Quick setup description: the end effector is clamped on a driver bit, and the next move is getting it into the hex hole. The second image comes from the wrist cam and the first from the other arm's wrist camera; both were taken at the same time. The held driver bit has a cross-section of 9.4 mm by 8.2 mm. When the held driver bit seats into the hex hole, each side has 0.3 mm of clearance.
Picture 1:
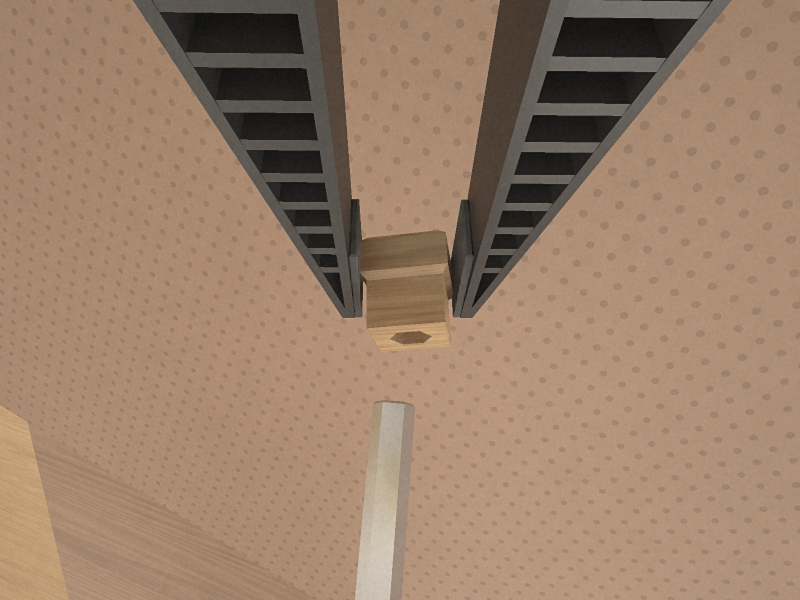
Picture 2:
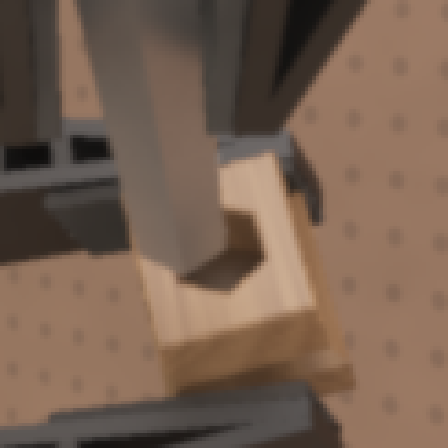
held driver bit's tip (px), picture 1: (394, 402)
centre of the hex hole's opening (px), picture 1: (410, 338)
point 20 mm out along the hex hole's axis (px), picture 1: (414, 423)
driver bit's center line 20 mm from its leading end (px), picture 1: (386, 497)
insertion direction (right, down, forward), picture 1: [-0.03, -0.92, 0.40]
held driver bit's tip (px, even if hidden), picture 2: (180, 229)
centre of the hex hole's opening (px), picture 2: (216, 247)
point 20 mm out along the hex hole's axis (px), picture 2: (183, 166)
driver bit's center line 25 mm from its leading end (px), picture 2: (164, 139)
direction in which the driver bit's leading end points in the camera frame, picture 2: [0.08, 0.35, 0.93]
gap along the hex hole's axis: 15.5 mm
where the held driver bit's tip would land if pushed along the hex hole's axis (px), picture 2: (206, 289)
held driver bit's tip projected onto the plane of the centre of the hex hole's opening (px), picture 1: (392, 337)
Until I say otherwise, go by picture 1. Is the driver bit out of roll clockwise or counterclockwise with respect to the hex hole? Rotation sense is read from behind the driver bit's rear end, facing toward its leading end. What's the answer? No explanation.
clockwise
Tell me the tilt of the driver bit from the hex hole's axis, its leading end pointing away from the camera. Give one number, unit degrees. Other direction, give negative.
-6
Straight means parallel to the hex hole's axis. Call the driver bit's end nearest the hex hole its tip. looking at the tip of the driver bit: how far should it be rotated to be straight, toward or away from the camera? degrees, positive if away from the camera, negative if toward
+6°
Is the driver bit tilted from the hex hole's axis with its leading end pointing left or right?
right
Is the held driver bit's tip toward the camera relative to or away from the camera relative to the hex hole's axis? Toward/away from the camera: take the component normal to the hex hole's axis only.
toward
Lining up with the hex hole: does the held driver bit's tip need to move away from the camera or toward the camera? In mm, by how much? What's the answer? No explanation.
away, 1.3 mm
